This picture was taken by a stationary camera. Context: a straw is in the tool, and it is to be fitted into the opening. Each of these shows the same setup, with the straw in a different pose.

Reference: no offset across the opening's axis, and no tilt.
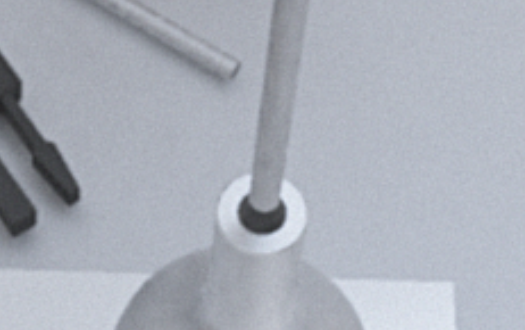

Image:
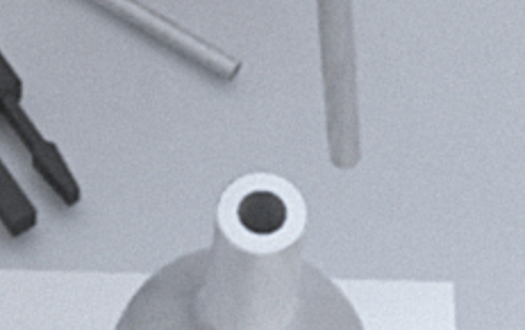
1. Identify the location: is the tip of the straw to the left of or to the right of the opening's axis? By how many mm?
11.0 mm right
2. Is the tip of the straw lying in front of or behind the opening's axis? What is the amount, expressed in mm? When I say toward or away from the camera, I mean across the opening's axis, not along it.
0.1 mm in front

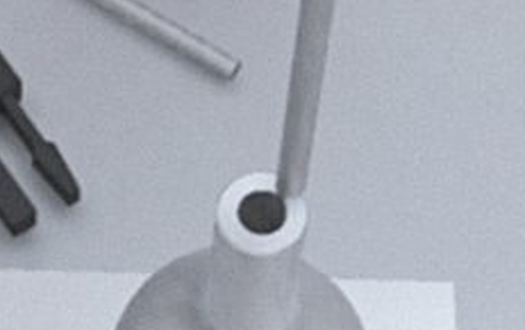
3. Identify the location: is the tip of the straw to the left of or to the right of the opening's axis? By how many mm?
3.7 mm right
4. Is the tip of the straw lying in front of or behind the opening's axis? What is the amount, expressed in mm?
5.3 mm behind

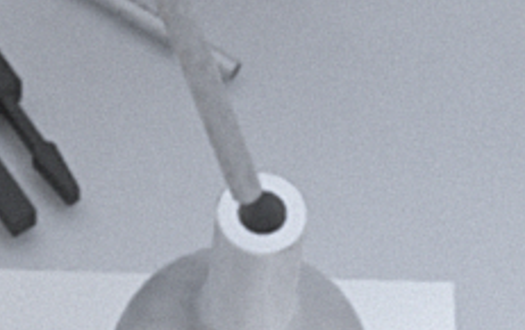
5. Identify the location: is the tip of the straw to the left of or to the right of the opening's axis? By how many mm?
2.9 mm left
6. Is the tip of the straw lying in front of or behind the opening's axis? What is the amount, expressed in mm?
3.6 mm in front

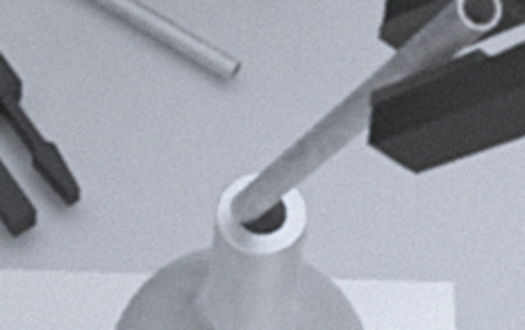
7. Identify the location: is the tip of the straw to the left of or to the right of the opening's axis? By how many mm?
2.7 mm left

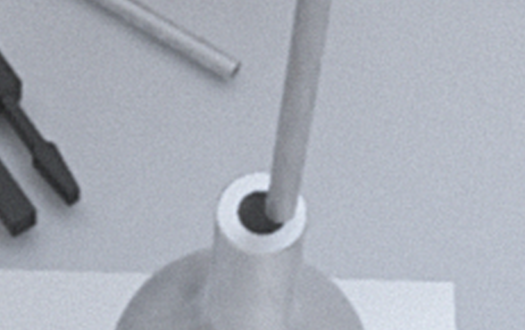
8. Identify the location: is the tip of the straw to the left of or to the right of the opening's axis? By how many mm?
2.8 mm right
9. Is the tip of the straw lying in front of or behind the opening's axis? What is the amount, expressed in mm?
0.8 mm behind

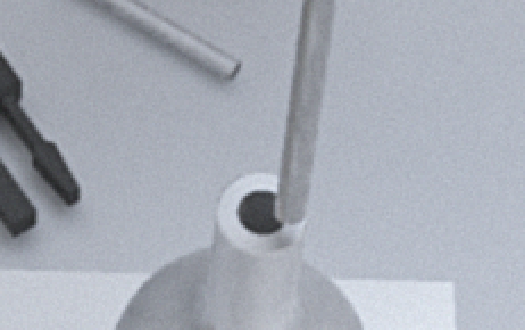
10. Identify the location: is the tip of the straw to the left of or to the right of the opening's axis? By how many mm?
4.2 mm right
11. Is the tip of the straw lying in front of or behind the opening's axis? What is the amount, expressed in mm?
2.2 mm in front

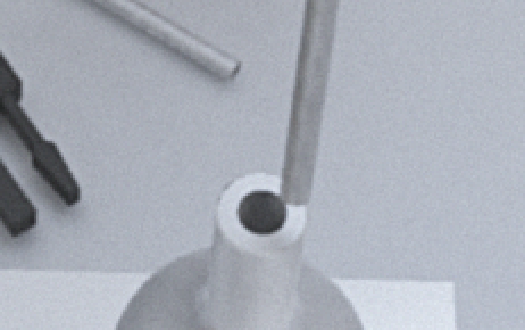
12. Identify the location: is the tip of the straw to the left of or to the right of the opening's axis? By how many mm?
4.6 mm right
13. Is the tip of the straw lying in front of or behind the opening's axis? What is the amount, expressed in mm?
1.1 mm in front
